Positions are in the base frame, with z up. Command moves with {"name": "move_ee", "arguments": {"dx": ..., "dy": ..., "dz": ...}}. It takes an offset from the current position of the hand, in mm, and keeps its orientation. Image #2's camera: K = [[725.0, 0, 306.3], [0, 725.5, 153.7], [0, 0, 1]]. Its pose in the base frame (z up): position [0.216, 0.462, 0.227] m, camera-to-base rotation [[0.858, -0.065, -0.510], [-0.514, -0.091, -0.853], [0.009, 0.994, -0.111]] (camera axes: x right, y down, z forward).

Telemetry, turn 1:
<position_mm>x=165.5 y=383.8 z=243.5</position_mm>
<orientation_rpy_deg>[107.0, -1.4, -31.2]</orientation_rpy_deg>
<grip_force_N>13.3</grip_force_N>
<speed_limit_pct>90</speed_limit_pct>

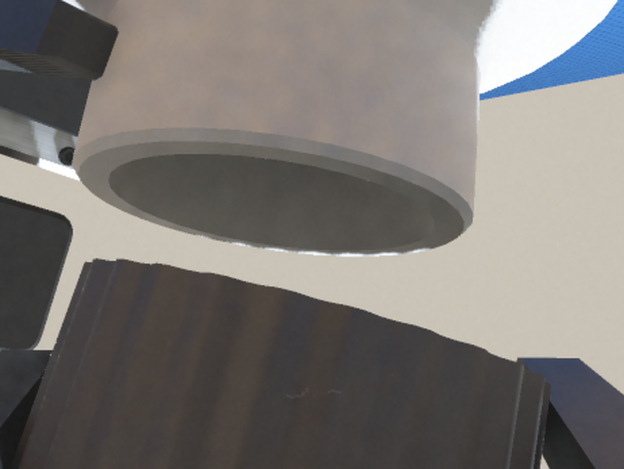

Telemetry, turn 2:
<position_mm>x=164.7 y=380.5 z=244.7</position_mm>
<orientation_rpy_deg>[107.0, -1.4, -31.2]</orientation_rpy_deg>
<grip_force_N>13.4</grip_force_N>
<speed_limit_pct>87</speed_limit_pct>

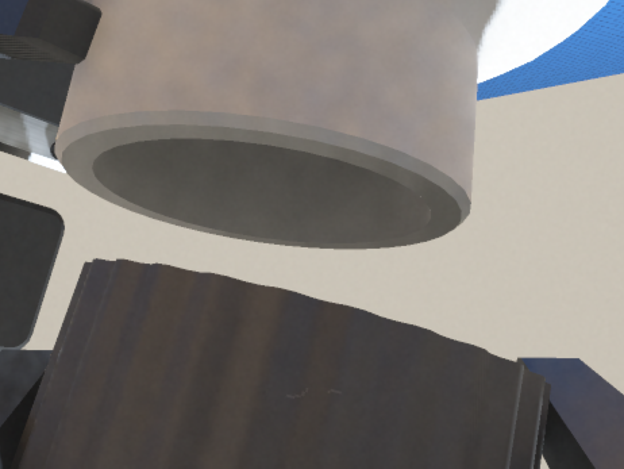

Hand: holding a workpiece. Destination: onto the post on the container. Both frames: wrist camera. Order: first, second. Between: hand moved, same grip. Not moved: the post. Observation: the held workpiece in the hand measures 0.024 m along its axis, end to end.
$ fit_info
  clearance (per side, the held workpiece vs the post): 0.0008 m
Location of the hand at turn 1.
x=165.5 y=383.8 z=243.5
